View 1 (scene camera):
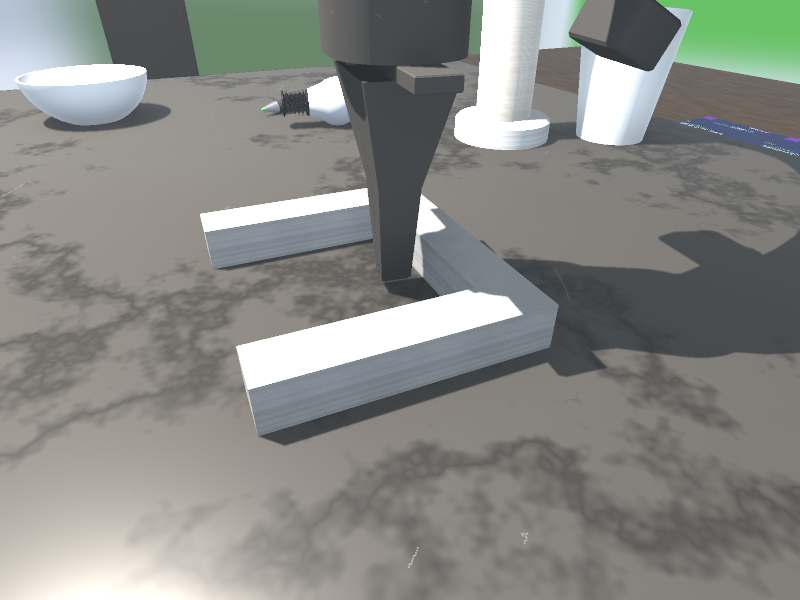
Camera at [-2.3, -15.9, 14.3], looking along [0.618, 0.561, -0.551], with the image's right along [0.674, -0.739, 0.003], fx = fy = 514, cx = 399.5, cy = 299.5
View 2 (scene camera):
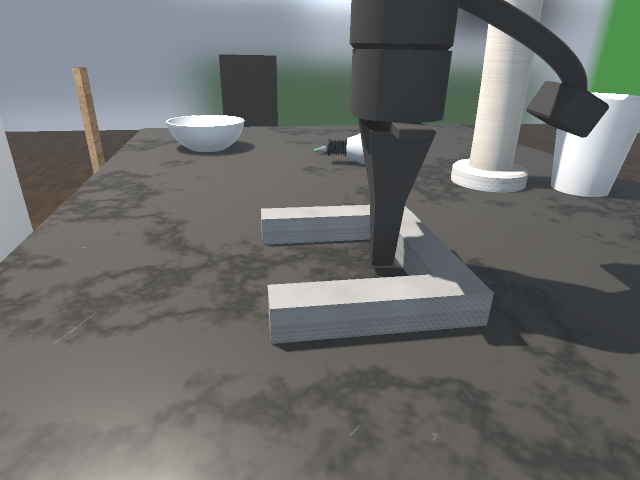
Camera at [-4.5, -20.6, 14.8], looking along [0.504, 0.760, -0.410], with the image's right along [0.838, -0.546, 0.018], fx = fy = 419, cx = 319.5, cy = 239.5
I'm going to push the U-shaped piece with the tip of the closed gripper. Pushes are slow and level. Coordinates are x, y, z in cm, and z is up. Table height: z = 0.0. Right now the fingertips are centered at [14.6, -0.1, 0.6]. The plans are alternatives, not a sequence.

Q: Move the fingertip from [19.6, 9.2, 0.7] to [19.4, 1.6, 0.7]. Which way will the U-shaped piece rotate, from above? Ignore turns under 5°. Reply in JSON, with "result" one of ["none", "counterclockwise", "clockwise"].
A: {"result": "clockwise"}

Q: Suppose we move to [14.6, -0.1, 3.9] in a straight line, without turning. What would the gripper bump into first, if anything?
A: Nothing

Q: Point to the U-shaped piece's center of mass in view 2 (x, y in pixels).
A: [372, 255]
